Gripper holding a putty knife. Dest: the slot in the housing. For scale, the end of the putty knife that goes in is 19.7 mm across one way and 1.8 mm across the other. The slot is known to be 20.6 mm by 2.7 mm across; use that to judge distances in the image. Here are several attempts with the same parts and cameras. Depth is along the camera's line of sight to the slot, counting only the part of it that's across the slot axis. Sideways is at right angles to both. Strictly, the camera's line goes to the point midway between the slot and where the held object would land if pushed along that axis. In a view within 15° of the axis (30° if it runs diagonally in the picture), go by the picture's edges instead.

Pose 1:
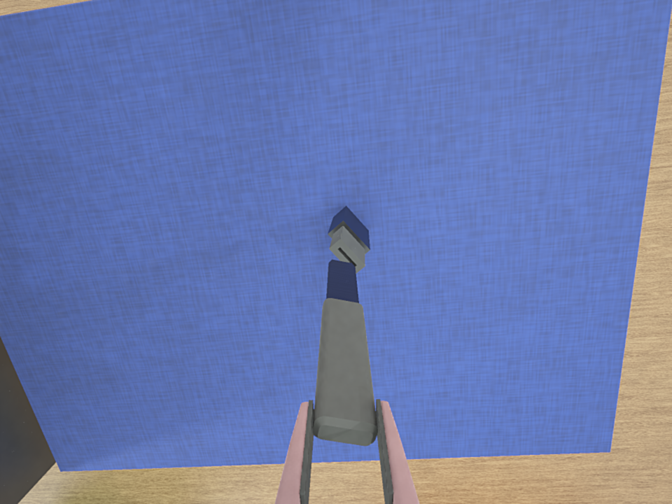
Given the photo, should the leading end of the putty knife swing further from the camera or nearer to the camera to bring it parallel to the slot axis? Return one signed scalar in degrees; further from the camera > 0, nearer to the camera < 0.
3
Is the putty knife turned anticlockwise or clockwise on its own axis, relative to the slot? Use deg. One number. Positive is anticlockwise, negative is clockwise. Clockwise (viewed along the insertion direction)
36
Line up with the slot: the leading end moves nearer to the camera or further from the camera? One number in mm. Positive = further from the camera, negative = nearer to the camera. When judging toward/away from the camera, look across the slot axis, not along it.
4.0
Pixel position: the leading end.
(341, 261)

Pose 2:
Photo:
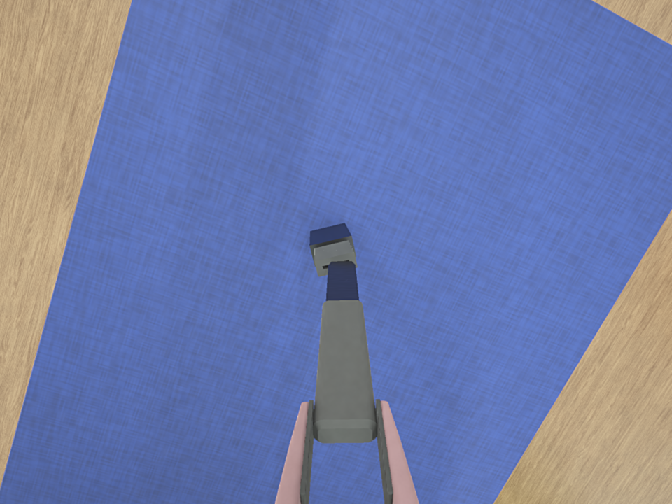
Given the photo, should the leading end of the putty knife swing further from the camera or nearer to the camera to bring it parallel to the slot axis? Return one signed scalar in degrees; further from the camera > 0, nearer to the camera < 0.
7
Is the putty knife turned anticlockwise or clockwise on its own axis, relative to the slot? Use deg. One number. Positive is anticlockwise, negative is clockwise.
-11
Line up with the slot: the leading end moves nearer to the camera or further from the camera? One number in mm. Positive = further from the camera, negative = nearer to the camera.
1.5
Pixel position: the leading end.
(341, 261)

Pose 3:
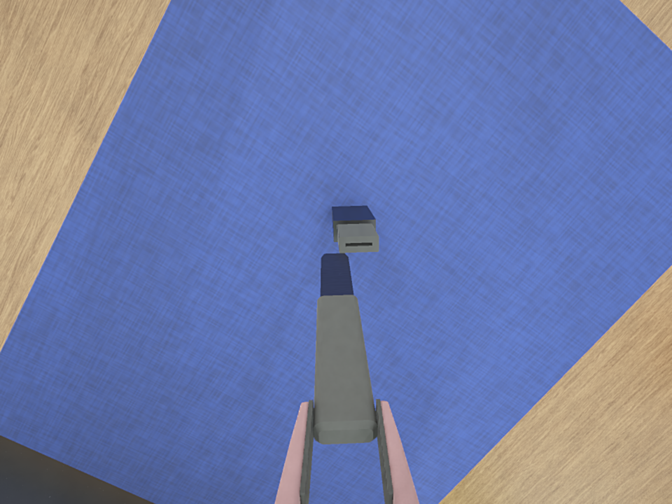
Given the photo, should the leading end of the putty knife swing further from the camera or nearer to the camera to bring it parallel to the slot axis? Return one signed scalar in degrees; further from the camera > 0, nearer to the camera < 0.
7
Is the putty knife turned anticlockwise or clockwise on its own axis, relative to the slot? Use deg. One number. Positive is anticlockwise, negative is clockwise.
0
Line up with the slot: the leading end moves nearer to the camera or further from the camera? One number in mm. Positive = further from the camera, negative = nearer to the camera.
-0.3
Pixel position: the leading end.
(334, 253)

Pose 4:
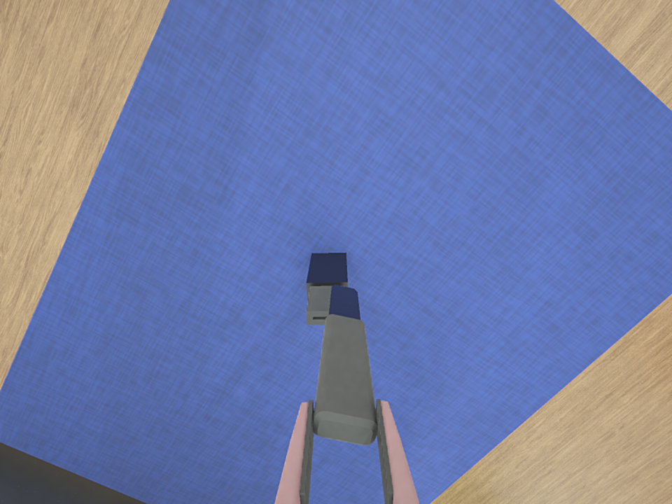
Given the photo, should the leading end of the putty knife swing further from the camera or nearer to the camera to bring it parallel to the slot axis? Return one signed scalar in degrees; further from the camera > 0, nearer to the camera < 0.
-8
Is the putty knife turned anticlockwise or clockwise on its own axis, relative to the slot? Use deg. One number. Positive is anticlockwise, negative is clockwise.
-13
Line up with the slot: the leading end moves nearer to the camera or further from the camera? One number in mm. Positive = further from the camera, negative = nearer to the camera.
27.9
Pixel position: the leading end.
(344, 287)

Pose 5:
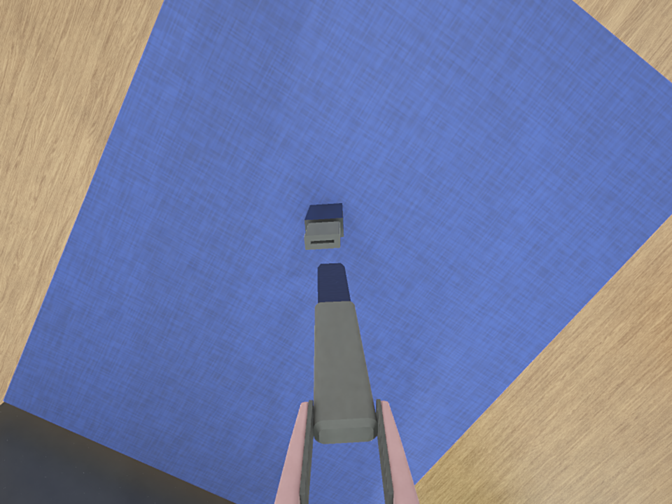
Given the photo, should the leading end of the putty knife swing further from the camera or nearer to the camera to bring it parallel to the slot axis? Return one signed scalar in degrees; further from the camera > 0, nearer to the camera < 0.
2
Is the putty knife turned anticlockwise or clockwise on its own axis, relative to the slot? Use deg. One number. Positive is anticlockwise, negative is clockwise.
-2
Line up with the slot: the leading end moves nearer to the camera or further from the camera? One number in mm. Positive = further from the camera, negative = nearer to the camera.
-1.8
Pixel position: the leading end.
(330, 263)

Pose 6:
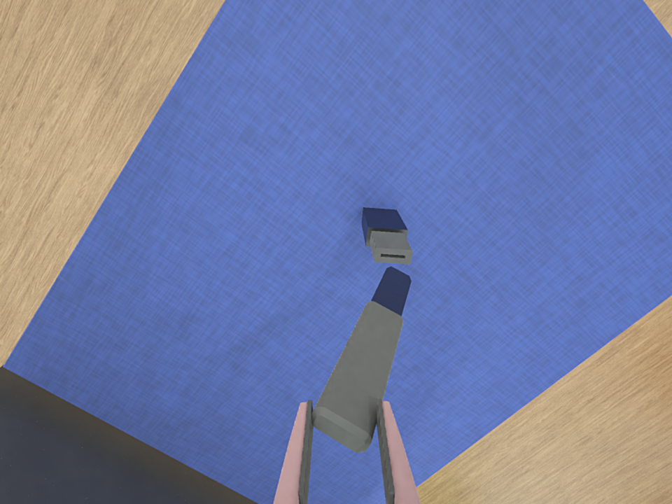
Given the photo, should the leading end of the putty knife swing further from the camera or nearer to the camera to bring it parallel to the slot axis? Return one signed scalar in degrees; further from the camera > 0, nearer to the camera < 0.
-8
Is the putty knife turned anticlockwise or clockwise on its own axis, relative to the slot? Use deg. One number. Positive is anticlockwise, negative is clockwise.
-19
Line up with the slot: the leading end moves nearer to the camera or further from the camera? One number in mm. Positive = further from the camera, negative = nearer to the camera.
2.0
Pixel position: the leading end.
(400, 271)

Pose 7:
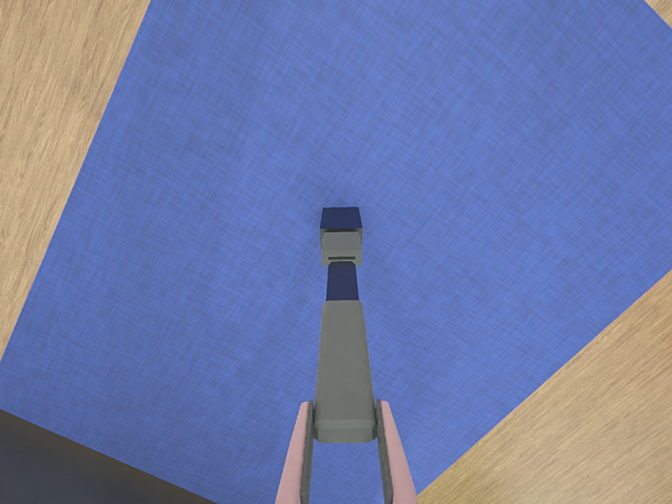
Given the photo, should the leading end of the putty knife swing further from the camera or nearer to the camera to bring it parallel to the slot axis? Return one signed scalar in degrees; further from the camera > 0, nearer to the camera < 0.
0
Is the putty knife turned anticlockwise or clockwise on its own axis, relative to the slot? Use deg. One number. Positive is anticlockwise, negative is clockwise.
0
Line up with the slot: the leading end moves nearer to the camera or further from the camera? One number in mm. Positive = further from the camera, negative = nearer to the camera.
0.0
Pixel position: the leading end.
(341, 261)

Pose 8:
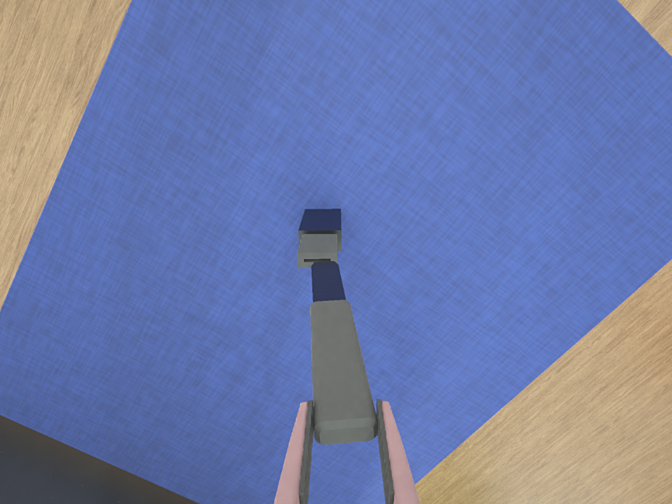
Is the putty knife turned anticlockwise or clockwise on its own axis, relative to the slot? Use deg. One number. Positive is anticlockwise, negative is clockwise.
1
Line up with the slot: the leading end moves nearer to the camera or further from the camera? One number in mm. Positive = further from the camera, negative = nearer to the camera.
1.9
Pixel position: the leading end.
(324, 262)
